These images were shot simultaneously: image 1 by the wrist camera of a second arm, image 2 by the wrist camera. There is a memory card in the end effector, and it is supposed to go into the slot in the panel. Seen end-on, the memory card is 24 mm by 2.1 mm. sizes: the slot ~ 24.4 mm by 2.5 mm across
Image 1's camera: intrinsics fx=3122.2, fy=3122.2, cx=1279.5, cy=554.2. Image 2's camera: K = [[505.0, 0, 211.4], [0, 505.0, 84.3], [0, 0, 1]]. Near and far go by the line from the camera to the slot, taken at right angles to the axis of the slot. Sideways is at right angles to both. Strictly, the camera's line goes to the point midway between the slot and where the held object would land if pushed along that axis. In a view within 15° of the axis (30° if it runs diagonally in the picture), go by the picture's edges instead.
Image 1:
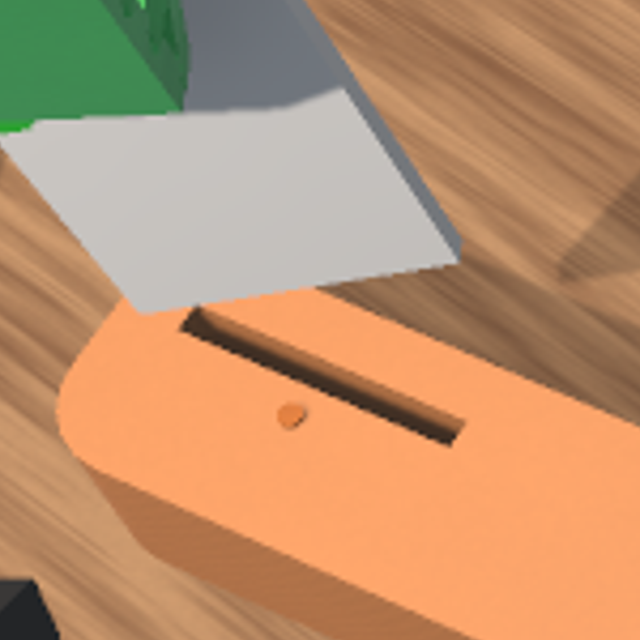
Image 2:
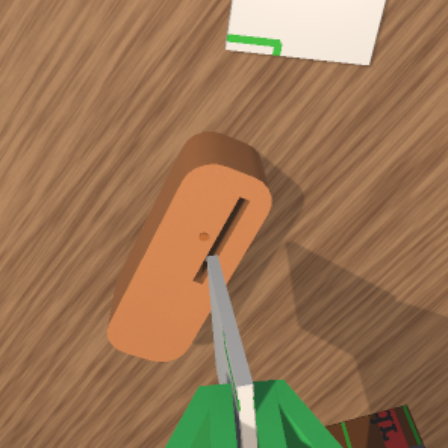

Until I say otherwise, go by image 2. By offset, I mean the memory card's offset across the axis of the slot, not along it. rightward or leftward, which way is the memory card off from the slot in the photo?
leftward
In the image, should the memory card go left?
No
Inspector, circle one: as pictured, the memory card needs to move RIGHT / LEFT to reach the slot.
Right
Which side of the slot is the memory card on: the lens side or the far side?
the far side
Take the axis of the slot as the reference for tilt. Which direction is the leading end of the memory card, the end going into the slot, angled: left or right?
left
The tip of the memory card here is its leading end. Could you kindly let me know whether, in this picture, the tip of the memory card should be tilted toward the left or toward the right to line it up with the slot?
The tip should be tilted toward the right.
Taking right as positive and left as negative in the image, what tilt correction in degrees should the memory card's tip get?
6°
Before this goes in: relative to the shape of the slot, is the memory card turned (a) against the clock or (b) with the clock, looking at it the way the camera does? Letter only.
a
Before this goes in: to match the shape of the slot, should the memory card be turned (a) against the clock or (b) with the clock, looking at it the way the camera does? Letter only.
b
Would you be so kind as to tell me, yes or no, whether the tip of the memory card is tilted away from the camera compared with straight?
Yes
